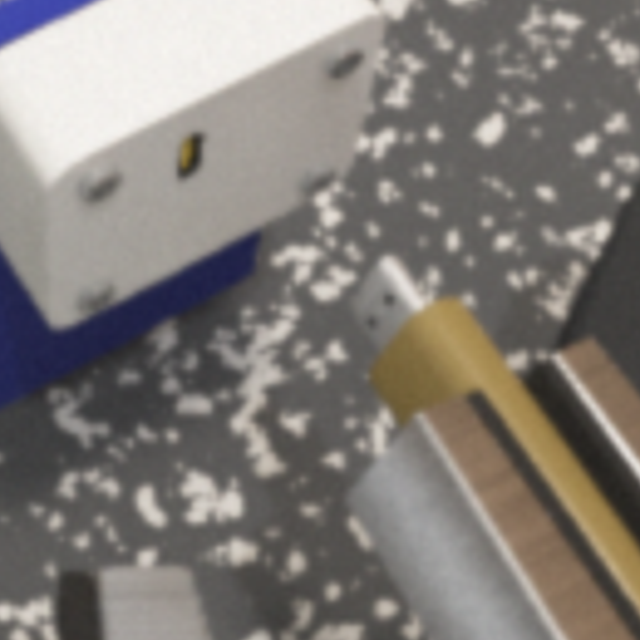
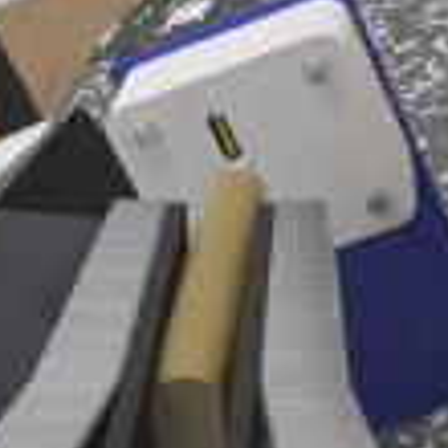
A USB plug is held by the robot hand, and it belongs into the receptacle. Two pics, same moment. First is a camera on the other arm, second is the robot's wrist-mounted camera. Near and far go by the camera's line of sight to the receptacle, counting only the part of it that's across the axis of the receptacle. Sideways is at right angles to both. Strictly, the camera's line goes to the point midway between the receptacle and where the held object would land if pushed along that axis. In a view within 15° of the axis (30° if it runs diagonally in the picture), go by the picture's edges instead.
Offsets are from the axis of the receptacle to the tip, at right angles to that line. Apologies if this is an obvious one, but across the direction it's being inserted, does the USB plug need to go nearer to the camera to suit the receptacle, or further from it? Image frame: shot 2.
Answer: further
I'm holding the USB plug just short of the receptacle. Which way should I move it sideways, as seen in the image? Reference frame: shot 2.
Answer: Left.
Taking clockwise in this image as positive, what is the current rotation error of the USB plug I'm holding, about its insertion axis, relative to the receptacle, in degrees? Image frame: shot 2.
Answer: +22.6°
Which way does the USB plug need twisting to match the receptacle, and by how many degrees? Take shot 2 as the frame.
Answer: Counterclockwise, 22.6°
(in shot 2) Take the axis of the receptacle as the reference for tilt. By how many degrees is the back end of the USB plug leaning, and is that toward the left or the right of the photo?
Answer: 1.6°, toward the left.
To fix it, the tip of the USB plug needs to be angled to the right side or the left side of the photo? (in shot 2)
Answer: It needs to be angled to the left side.
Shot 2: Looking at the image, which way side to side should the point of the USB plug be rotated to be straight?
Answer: Left
